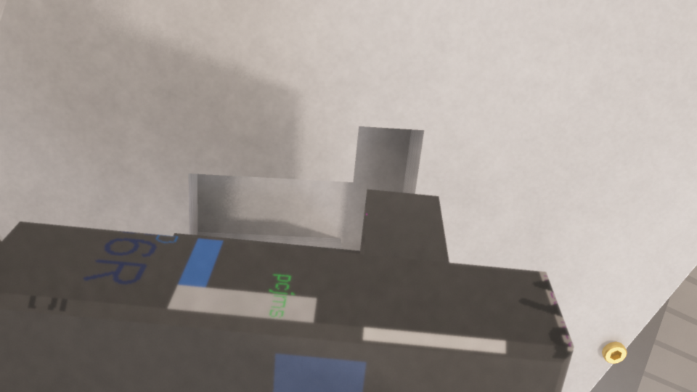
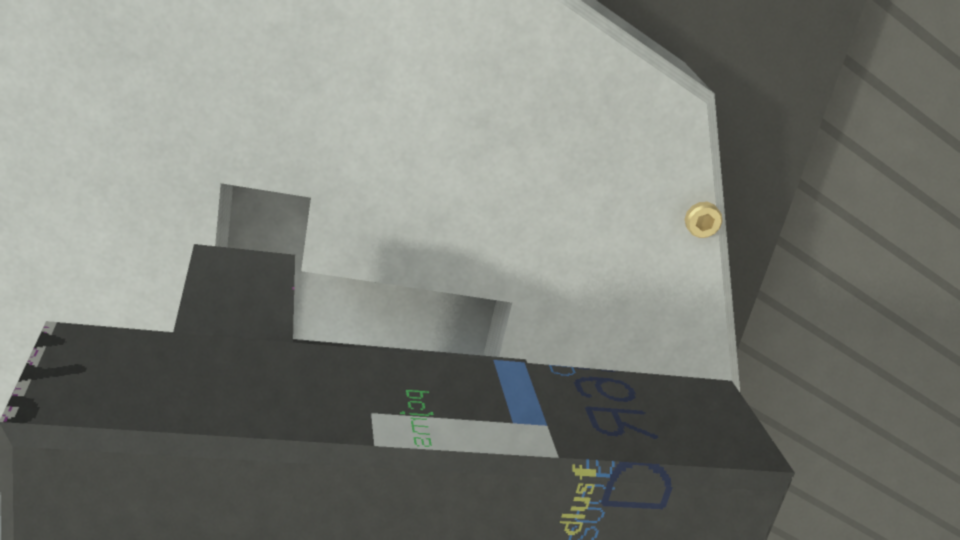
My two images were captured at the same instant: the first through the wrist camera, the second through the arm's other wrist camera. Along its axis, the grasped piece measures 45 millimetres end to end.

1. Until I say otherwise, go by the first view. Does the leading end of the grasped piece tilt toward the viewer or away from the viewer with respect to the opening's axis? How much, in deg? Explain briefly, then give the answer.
Leading end at [299, 289]
20 mm back along its center line: [284, 374]
If it were straight, that would be at [299, 375]
The difference has a component of 0.1 px toward the viewer
At about 5.84 px/mm, that's 0.1 / 5.84 = 0.0 mm
Its tail end leans asin(0.0 / 20) = 0° that way
So: 0°

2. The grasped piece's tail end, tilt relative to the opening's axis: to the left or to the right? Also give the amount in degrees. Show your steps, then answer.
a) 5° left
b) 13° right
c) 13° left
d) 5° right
Leading end at [299, 289]
20 mm back along its center line: [284, 374]
If it were straight, that would be at [299, 375]
The difference has a component of 14.7 px to the left
At about 7.54 px/mm, that's 14.7 / 7.54 = 1.9 mm
Its tail end leans asin(1.9 / 20) = 5° that way, so its leading end points to the right
So: a

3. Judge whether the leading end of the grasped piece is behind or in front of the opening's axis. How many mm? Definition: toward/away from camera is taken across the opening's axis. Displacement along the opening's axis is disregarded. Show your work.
The first view: leading end at [299, 289], opening at [300, 225]
The second view: leading end at [352, 403], opening at [356, 340]
Let g be the gap along the axis, d the offset away from the first view's camera, and s the offset to the right in the first view
s ≈ -0.3 mm
In the first view it looks 10.0 mm out along the axis: 0.49 g + 0.87 d = 10.0
In the second view it looks 7.4 mm out along the axis: 0.52 g - 0.86 d = 7.4
Solving: g = 17.2 mm, d = 1.8 mm
So: 1.8 mm behind
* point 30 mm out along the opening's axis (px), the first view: [301, 331]
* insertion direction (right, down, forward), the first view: [-0.06, -0.46, 0.89]
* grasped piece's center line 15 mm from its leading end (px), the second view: [357, 486]
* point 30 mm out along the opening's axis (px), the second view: [341, 484]
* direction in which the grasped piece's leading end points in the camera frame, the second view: [-0.16, -0.46, 0.87]
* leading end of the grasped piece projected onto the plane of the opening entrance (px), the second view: [359, 329]
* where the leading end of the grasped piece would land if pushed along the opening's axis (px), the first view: [299, 234]
